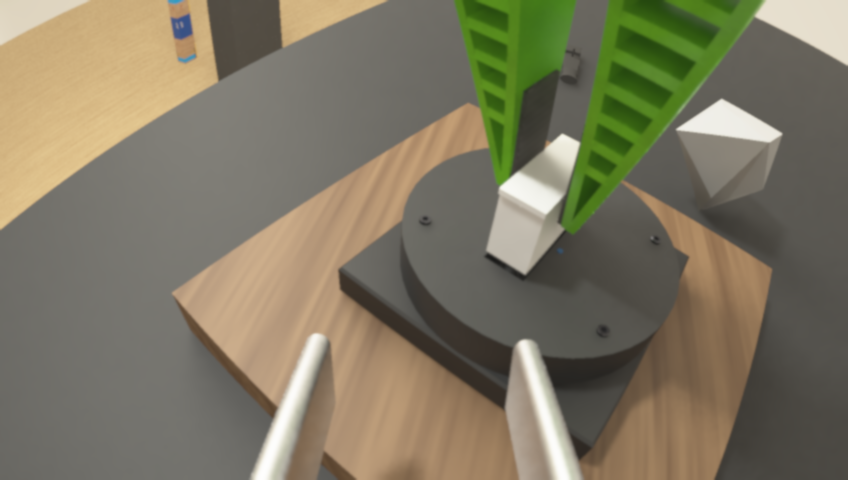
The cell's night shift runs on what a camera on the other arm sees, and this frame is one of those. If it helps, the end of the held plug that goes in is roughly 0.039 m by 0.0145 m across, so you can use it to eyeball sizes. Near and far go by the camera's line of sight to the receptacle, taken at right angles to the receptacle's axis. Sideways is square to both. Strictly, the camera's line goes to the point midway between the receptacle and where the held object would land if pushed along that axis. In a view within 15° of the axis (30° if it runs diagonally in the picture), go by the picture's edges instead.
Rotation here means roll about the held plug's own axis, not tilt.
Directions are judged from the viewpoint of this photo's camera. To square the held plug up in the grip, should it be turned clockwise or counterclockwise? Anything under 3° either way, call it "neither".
Clockwise
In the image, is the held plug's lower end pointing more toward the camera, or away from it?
Away
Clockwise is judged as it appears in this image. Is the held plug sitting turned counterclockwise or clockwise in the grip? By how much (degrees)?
Counterclockwise, 5°
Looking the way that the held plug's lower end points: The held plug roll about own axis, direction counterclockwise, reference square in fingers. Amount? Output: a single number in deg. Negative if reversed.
5
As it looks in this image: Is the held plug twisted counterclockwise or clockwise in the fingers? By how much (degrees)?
Counterclockwise, 5°
